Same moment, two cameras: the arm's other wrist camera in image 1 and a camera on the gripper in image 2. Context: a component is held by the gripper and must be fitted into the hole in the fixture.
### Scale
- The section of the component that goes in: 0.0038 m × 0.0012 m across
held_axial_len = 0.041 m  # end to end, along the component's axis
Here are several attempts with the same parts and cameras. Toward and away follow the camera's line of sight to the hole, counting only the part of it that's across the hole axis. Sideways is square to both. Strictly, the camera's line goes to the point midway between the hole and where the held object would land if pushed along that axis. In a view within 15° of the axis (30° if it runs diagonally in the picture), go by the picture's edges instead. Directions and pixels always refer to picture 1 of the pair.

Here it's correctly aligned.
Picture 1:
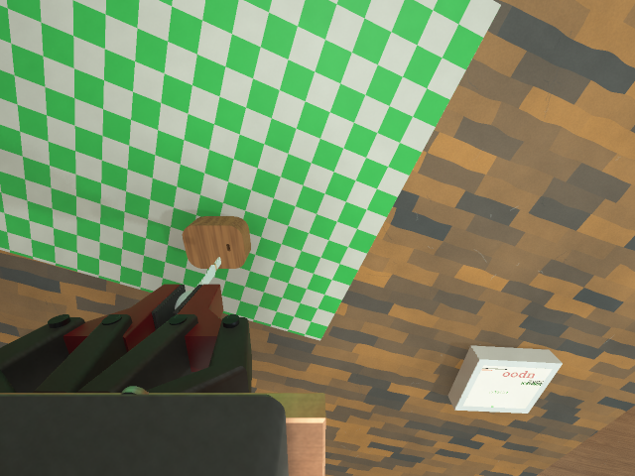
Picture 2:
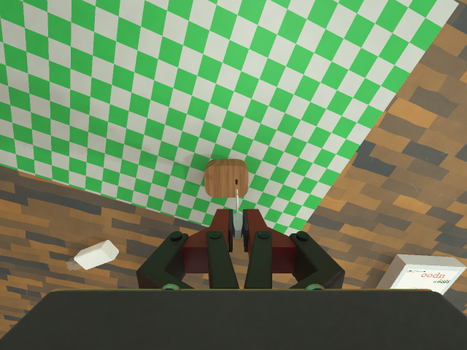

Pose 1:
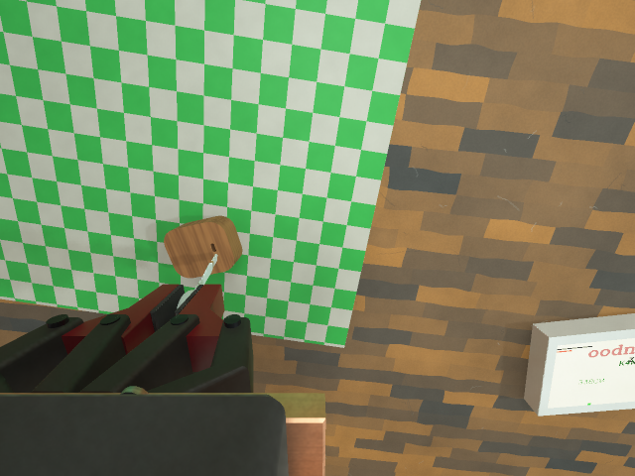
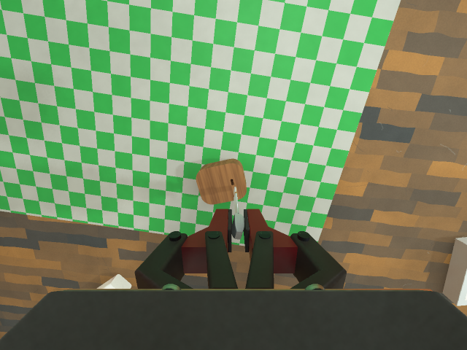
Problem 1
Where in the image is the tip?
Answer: (216, 257)

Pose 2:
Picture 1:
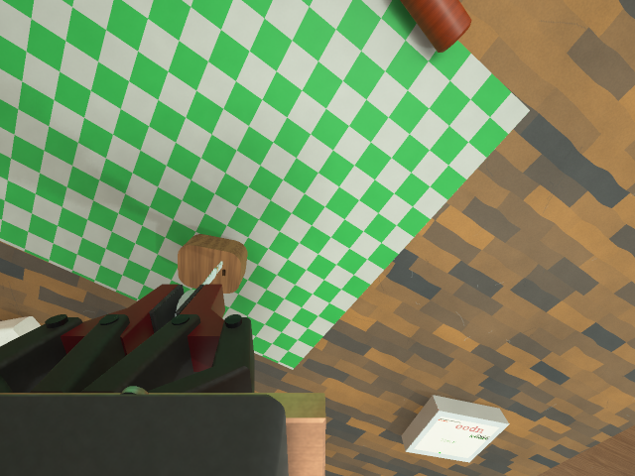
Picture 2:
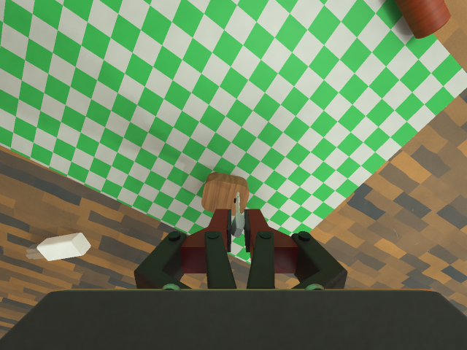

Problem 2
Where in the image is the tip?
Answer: (221, 264)

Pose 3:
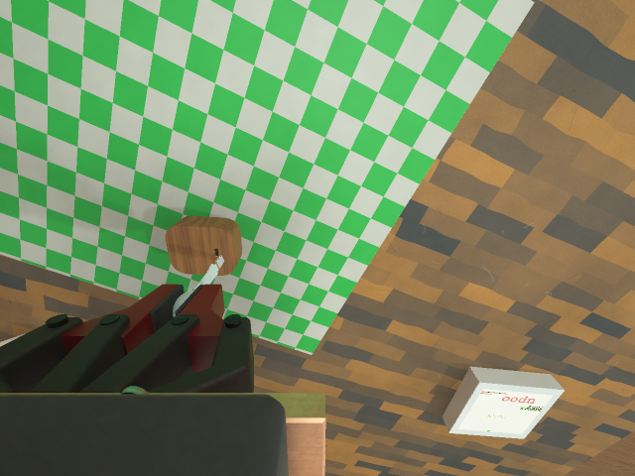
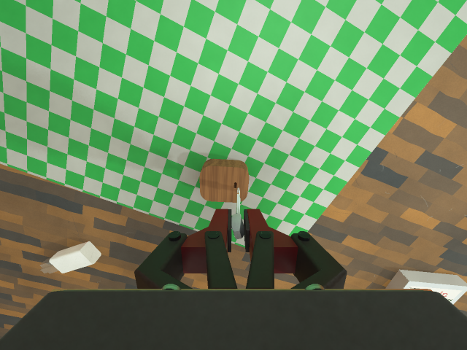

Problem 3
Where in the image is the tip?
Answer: (222, 258)
